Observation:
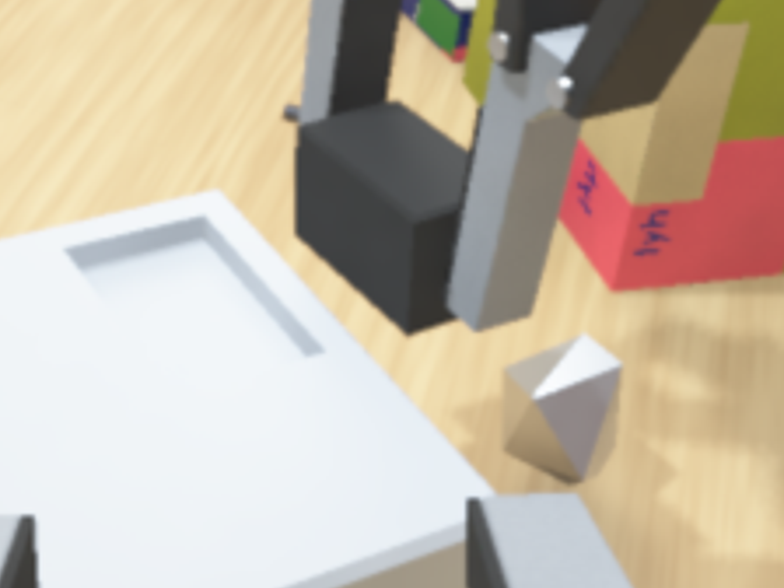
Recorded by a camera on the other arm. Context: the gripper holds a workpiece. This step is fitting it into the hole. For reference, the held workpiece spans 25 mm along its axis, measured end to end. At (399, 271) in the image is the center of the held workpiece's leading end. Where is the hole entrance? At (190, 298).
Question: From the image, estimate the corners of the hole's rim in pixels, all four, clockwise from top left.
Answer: (61, 248), (204, 213), (327, 352), (175, 396)
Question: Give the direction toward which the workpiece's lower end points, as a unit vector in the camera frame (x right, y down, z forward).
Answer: [-0.03, 0.87, 0.48]
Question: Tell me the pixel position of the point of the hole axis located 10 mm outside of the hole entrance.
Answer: (195, 253)
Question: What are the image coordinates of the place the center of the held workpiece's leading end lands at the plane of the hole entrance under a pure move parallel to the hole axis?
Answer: (396, 289)
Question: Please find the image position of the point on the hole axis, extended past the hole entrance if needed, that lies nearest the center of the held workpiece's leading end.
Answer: (192, 280)
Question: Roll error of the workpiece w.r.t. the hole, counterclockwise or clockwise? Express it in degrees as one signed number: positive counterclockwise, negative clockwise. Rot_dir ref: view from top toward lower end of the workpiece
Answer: 0
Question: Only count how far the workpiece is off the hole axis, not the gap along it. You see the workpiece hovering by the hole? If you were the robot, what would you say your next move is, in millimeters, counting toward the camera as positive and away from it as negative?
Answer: +11.1 mm
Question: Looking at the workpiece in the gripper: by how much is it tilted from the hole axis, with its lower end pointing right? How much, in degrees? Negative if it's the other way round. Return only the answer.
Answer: +5
